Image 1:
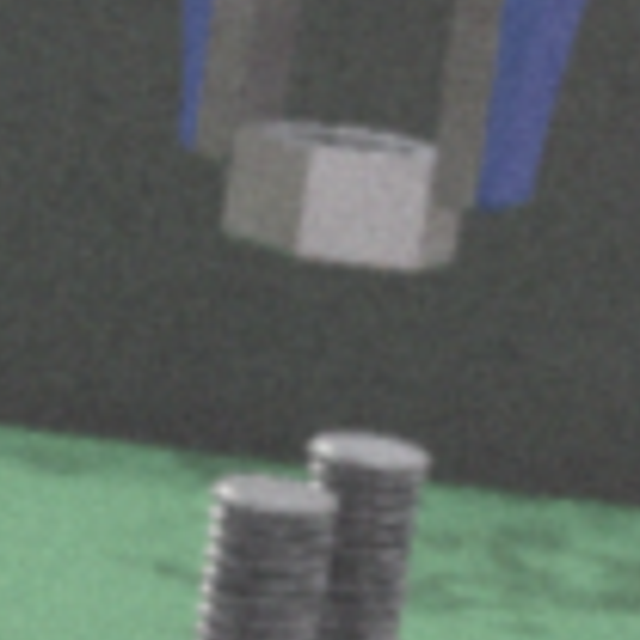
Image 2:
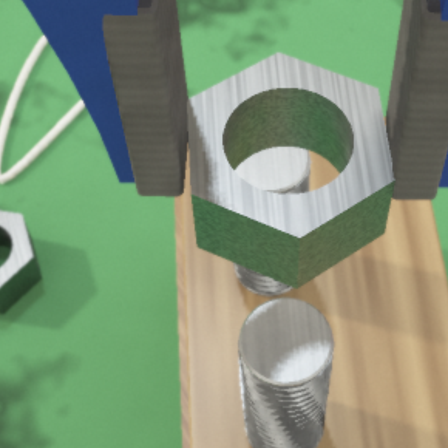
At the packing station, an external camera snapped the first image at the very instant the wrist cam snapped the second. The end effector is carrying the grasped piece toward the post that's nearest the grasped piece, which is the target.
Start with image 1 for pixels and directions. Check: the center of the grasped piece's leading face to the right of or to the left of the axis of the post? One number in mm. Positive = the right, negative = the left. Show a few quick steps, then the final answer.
Bottom at x=337, y=246, post at x=276, y=490
Gap along the axis ≈ 31.2 mm
Pushed straight on, it lands at x=302, y=481
Its miss has a component of 24.8 px to the right
Scale that way ≈ 7.98 px/mm
Offset = 24.8 / 7.98 = 3.1 mm
=> 3.1
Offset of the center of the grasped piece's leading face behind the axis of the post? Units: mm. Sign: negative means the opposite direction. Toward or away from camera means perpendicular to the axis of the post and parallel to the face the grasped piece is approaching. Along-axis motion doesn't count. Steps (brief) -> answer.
Image 1: bottom at x=337, y=246, post at x=276, y=490
Image 2: bottom at x=286, y=195, post at x=286, y=339
Let g be the gap along the axis, d the offset away from image 1's camera, and s the offset to the right in image 1
s ≈ 3.1 mm
In image 1 it looks 32.1 mm out along the axis: 0.97 g + 0.23 d = 32.1
In image 2 it looks 19.8 mm out along the axis: 0.4 g + 0.83 d + 0.39 s = 19.8
Solving: g = 31.4 mm, d = 7.3 mm
=> 7.3
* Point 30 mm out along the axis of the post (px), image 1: x=309, y=261
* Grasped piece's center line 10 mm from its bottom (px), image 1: x=349, y=169
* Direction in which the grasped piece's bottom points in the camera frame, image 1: [-0.13, 0.98, 0.14]
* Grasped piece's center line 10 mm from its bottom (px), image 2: x=287, y=154
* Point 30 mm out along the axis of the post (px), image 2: x=287, y=249
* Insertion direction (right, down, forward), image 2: [-0.02, 0.57, 0.82]
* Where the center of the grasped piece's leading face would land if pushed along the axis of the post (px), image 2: x=285, y=294
